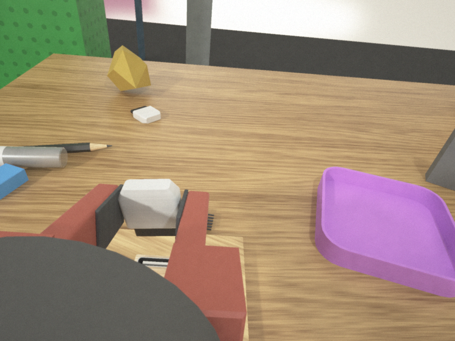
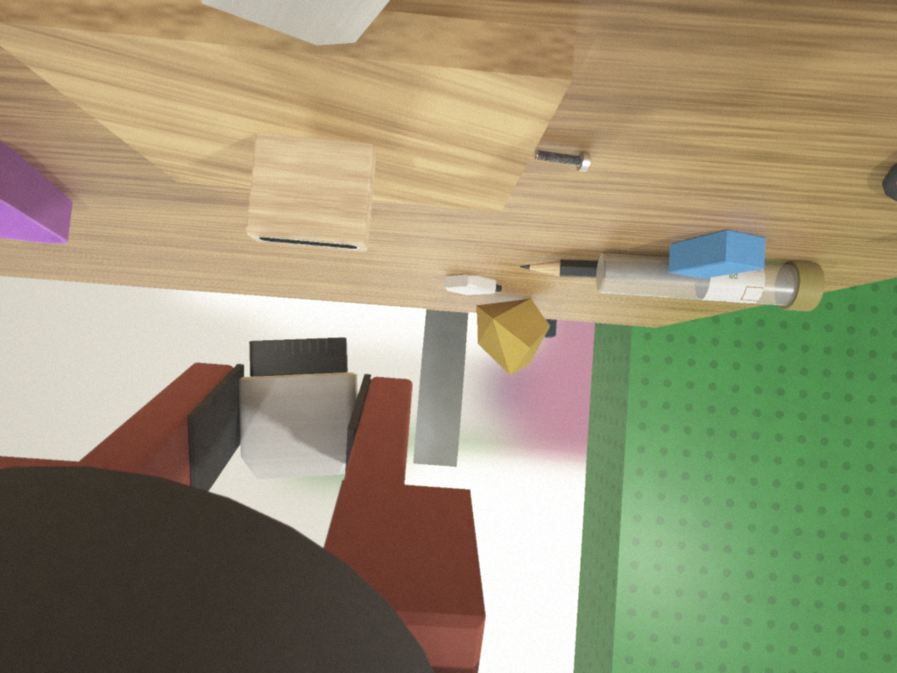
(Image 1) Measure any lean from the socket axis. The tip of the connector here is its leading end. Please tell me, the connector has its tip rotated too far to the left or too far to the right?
Too far to the right.
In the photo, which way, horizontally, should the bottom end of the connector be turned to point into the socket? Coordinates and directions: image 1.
Left
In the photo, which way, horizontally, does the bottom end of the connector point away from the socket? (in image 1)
Right
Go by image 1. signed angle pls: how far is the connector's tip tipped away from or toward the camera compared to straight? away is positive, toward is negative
-2.0°
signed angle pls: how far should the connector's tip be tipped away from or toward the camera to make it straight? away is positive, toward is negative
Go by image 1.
+2.0°
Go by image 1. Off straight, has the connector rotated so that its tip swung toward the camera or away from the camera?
Toward the camera
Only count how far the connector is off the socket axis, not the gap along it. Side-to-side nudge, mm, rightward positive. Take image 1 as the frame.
-0.6 mm
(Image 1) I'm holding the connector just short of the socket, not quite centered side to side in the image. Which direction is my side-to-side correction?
Leftward.
